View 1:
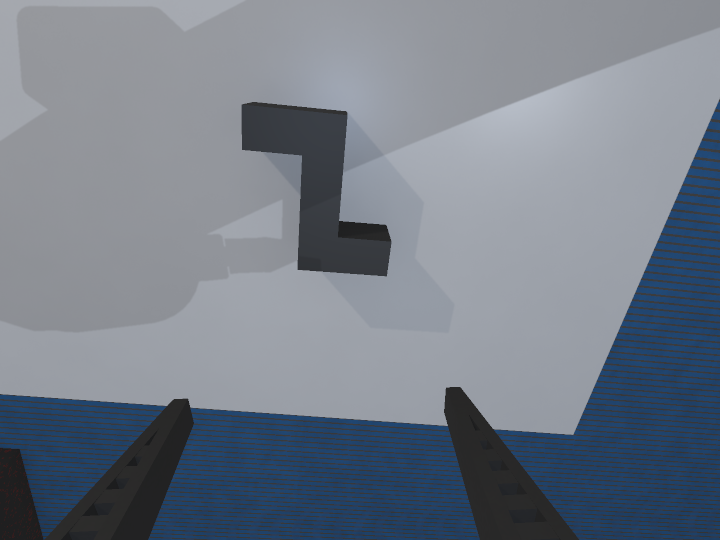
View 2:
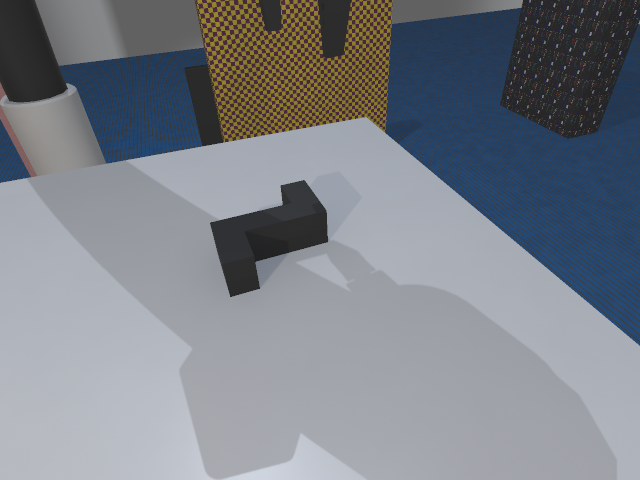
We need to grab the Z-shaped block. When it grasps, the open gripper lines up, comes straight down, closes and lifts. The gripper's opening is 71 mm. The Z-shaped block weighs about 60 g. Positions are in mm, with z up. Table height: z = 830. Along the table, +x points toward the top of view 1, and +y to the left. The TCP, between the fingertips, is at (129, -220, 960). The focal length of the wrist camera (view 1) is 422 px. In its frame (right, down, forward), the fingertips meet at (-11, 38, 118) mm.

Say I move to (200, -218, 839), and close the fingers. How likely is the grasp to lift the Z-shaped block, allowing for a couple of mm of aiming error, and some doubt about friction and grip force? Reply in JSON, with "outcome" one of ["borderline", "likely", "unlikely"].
{"outcome": "borderline"}
